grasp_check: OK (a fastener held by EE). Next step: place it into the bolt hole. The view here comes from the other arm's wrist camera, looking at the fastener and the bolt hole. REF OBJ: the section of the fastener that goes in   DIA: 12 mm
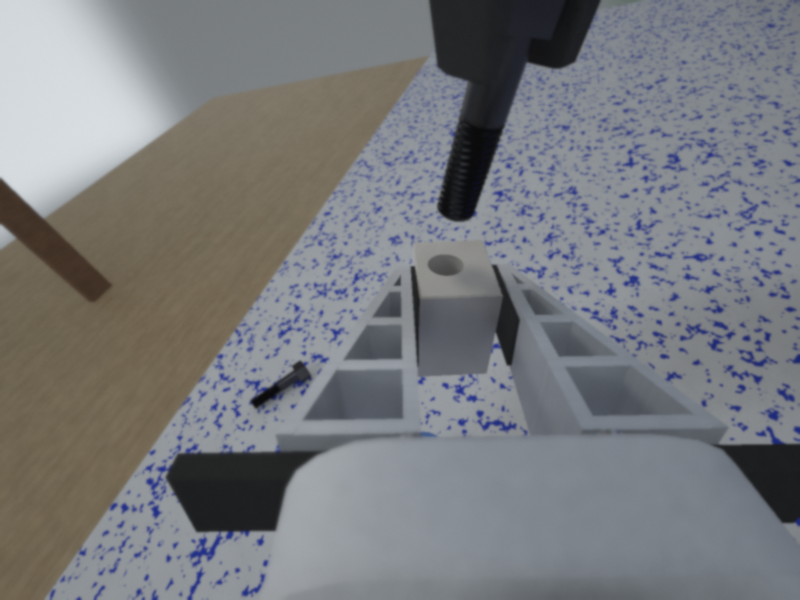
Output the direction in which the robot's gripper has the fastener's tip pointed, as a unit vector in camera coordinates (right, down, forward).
[-0.13, 0.61, 0.78]

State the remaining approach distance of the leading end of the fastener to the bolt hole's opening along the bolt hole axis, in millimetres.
22.1 mm

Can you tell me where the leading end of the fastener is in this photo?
(455, 210)

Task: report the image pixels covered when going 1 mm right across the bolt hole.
2.9

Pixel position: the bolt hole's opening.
(445, 264)

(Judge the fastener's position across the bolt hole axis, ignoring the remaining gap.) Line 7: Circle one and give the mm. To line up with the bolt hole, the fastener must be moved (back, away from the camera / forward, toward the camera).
Back, away from the camera, 1.9 mm

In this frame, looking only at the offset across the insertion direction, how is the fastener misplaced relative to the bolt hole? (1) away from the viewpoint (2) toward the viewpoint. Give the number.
2

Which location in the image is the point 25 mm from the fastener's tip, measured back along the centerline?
(478, 133)

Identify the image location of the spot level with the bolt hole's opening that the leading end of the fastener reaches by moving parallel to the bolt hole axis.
(449, 268)

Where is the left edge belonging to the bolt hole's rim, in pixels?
(427, 263)

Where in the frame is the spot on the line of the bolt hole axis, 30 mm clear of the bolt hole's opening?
(452, 182)

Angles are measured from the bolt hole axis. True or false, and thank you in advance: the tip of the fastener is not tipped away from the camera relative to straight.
False

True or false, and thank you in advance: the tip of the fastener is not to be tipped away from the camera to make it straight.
True

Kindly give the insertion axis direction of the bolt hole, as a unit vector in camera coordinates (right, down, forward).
[0.01, 0.75, 0.66]

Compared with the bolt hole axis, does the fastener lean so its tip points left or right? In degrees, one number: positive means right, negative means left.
-9

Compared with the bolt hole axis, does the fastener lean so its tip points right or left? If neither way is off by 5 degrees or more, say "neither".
left

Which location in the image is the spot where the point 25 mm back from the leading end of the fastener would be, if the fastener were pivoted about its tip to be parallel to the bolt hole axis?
(463, 124)

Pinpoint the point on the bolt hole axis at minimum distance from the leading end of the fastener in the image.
(450, 206)
